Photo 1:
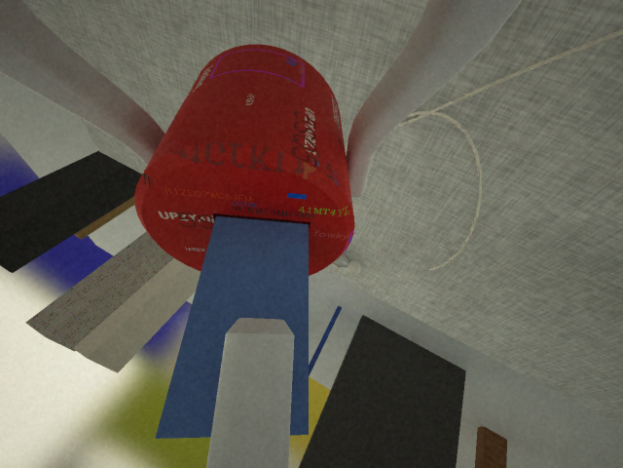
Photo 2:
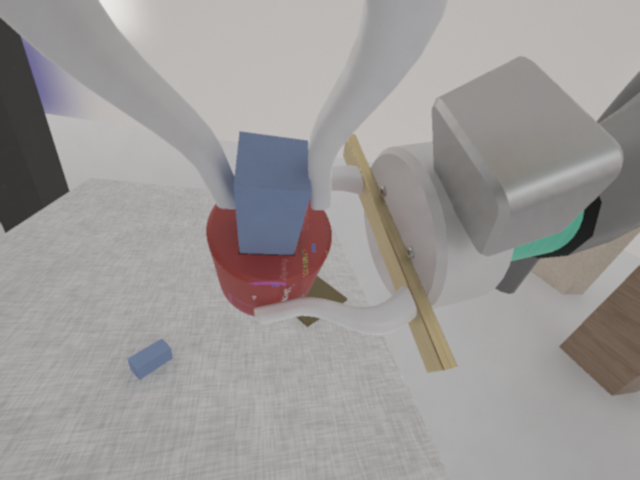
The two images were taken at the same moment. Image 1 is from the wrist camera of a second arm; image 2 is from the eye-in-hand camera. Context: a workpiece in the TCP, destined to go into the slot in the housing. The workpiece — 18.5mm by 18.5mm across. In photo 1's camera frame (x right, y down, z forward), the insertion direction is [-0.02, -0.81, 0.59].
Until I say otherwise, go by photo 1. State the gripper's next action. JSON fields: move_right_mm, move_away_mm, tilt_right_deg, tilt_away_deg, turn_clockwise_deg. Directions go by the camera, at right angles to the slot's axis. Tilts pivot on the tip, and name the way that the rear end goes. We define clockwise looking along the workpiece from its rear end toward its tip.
{"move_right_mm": -0.1, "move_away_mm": 0.0, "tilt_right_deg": 0, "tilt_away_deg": 0, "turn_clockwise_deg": 0}

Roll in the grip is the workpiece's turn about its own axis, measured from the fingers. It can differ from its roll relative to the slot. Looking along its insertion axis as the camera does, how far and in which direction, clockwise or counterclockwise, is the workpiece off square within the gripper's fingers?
It's 6° counterclockwise off square in the fingers.

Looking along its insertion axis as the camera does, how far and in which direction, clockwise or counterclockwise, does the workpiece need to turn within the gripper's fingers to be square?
It needs to turn 6° clockwise in the fingers.

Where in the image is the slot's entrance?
(263, 245)

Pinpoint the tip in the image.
(263, 245)

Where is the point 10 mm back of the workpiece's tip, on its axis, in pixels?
(258, 285)

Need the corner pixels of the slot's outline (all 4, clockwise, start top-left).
(212, 213), (310, 222), (300, 268), (224, 263)

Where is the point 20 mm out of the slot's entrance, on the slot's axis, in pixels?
(252, 332)

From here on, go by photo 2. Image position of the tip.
(268, 231)

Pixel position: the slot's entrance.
(267, 231)

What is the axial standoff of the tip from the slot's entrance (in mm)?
0

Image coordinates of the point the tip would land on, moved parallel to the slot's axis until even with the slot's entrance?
(267, 231)

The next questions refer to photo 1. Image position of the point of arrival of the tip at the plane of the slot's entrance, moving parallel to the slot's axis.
(263, 245)
